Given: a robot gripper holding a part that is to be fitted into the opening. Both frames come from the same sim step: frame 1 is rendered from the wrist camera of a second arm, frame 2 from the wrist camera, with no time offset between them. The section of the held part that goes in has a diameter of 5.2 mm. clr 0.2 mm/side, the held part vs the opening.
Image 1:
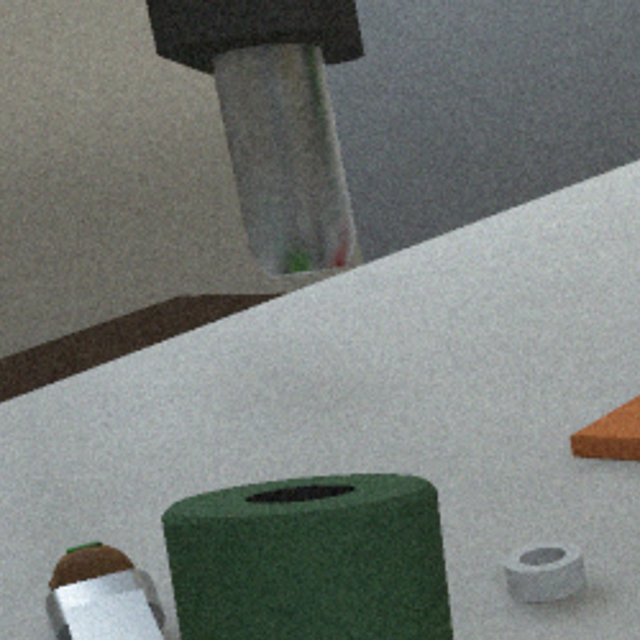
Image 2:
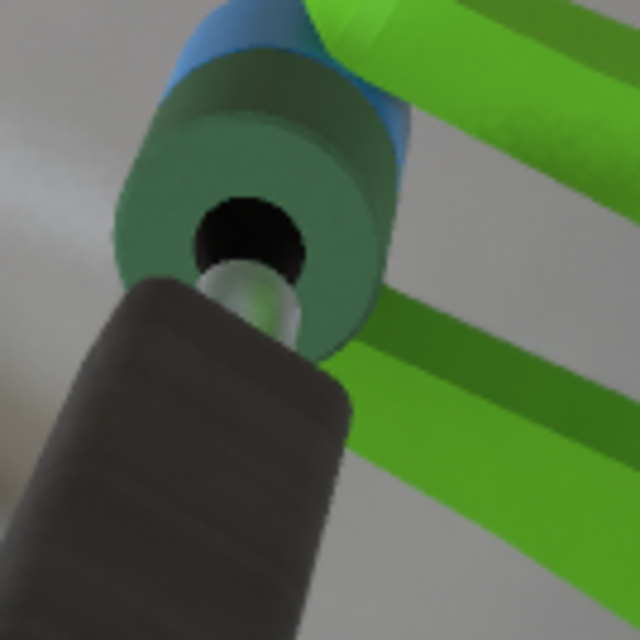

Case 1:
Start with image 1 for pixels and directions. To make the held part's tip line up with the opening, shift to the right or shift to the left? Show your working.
Tip at [308, 272], opening at [300, 493]
Gap along the axis ≈ 11.0 mm
Pushed straight in, it lands at [337, 491]
Its miss has a component of 36.2 px to the right
Scale that way ≈ 19.97 px/mm
Offset = 36.2 / 19.97 = 1.8 mm
Answer: Left
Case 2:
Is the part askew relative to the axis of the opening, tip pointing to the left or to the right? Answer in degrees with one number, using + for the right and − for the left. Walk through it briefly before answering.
Tip at [308, 272]
10 mm back along its center line: [267, 58]
If it were straight, that would be at [280, 56]
The difference has a component of 13.7 px to the left
At about 21.58 px/mm, that's 13.7 / 21.58 = 0.6 mm
Its rear end leans asin(0.6 / 10) = 3° that way, so its tip points to the right
Answer: 3
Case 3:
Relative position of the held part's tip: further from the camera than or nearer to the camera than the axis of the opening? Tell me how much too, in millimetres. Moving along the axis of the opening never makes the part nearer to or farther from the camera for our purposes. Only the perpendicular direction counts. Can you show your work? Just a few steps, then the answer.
Image 1: tip at [308, 272], opening at [300, 493]
Image 2: tip at [249, 301], opening at [249, 251]
Let g be the gap along the axis, d the offset away from image 1's camera, and s the offset to the right in image 1
s ≈ 1.8 mm
In image 1 it looks 10.8 mm out along the axis: 0.99 g + 0.13 d = 10.8
In image 2 it looks 0.7 mm across the axis (right is positive): -1.0 d - 0.02 s = 0.7
Solving: g = 11.0 mm, d = -0.7 mm
Answer: Nearer, 0.7 mm
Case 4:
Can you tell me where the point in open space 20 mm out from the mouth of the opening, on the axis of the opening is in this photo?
[244, 81]
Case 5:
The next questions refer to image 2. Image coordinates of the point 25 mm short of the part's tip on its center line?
[157, 563]
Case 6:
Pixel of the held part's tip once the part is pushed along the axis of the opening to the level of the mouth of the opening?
[272, 222]
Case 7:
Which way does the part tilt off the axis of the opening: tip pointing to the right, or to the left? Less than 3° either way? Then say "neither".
neither
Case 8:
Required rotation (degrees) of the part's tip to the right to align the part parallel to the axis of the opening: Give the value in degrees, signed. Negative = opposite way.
-1
